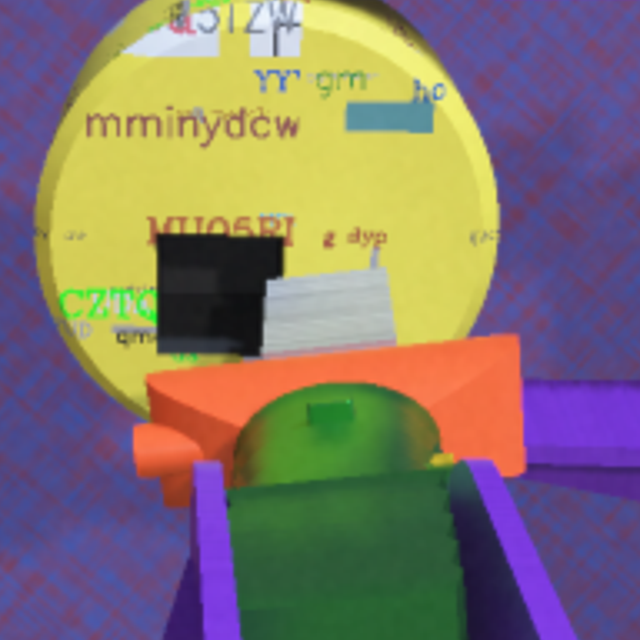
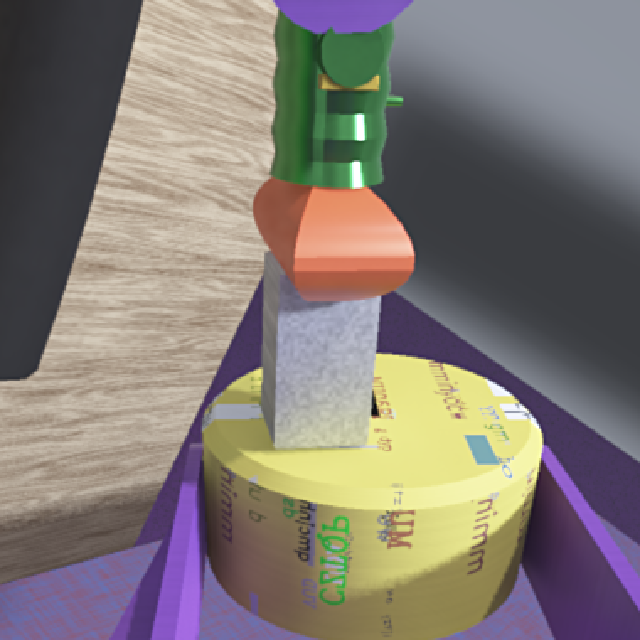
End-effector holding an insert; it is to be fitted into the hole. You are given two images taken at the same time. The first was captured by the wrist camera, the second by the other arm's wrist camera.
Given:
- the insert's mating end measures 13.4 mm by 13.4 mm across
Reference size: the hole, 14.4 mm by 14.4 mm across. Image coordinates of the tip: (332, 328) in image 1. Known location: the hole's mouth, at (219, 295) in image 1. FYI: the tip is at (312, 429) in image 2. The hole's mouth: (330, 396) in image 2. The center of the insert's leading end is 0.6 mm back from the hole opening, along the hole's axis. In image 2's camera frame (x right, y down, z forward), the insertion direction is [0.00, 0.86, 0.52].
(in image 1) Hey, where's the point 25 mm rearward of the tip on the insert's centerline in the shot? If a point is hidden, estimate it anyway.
(335, 410)
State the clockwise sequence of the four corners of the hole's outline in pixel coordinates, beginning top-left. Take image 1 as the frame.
(155, 233), (285, 234), (281, 356), (156, 355)
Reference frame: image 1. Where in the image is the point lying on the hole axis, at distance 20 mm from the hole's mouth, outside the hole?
(220, 361)
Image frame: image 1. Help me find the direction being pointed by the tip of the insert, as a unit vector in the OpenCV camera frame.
[0.07, -0.46, 0.89]
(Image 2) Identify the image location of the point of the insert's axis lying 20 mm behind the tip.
(319, 293)
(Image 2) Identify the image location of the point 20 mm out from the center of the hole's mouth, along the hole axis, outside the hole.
(335, 272)
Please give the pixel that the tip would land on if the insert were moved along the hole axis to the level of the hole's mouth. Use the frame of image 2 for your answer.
(311, 432)
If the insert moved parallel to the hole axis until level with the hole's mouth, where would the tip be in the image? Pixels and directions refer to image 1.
(331, 326)
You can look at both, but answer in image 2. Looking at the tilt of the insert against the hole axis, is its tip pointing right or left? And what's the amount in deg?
Left, 1°
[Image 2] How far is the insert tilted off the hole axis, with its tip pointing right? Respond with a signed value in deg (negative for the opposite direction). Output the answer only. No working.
-1
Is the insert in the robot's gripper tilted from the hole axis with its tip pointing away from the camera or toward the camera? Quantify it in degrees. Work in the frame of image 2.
Toward, 3°
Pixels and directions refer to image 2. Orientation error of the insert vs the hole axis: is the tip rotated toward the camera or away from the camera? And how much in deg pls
Toward, 3°
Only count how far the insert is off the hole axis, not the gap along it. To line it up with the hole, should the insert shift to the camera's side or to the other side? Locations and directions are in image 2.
the other side
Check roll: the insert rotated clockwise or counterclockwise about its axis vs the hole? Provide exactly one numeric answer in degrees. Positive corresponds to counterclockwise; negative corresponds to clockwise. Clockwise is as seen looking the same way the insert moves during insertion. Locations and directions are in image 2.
+8
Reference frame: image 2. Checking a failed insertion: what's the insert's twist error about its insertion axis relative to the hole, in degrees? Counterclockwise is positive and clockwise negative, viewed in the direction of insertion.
8°
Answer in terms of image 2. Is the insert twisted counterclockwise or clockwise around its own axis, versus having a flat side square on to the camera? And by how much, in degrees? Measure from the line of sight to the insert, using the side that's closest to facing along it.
Counterclockwise, 12°
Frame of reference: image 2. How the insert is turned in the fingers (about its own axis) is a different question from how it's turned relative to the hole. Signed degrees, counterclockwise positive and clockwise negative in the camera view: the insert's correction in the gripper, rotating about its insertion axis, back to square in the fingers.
-8°
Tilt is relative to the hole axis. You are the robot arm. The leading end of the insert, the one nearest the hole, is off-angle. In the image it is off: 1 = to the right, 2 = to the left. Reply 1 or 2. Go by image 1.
1
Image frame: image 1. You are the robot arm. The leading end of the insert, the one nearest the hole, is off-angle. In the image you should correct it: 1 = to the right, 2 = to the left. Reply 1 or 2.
2
